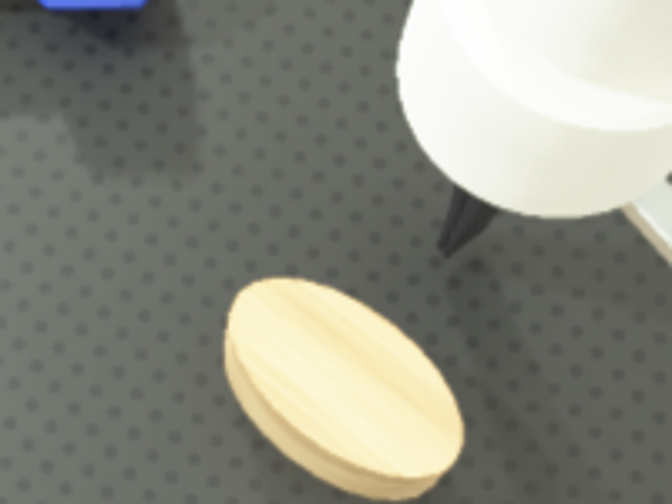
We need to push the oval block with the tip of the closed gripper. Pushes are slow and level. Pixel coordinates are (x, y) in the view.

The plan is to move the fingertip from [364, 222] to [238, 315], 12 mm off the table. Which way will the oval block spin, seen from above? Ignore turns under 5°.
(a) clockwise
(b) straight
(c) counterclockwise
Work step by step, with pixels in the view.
In the view, it goes mostly left.
The center of mass is at [337, 391].
The push's line passes above the center of mass.
Pushing left, above the center of mass, turns it counterclockwise.
Answer: c
